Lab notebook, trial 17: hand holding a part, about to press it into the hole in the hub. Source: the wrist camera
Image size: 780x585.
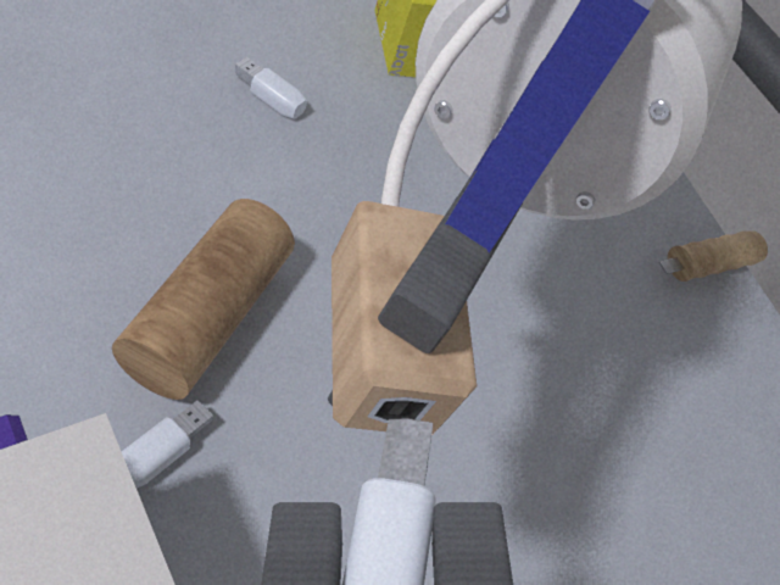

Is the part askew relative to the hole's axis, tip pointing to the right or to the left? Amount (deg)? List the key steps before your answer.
Tip at (410, 430)
20 mm back along its center line: (390, 545)
If it were straight, that would be at (418, 550)
The difference has a component of 27.2 px to the left
At about 6.55 px/mm, that's 27.2 / 6.55 = 4.2 mm
Its rear end leans asin(4.2 / 20) = 12° that way, so its tip points to the right
So: 12° right
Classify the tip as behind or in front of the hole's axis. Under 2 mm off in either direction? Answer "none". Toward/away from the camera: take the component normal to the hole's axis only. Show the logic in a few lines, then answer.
Tip at (410, 430), hole at (399, 410)
Gap along the axis ≈ 5.8 mm
Pushed straight in, it lands at (408, 399)
Its miss has a component of 11.2 px toward the viewer
Scale that way ≈ 2.59 px/mm
Offset = 11.2 / 2.59 = 4.3 mm
So: In front
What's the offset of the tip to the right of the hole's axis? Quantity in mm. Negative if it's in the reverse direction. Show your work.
Tip at (410, 430), hole at (399, 410)
Gap along the axis ≈ 5.8 mm
Pushed straight in, it lands at (408, 399)
Its miss has a component of 9.2 px to the right
Scale that way ≈ 5.79 px/mm
Offset = 9.2 / 5.79 = 1.6 mm
So: 1.6
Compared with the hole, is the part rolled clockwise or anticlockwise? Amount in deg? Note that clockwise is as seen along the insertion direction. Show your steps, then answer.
Across its tip, its midline runs from (388, 427) to (432, 433)
Matched to the hole, that would run from (390, 423) to (430, 437)
So it's rolled about 19° anticlockwise
So: 19° anticlockwise
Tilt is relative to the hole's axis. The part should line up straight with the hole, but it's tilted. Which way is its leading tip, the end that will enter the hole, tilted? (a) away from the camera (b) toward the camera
a
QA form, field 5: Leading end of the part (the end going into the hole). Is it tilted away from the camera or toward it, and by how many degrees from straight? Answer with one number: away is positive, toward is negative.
4°
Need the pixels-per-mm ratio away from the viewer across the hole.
2.5
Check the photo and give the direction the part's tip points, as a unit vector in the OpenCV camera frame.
[0.17, -0.78, 0.61]
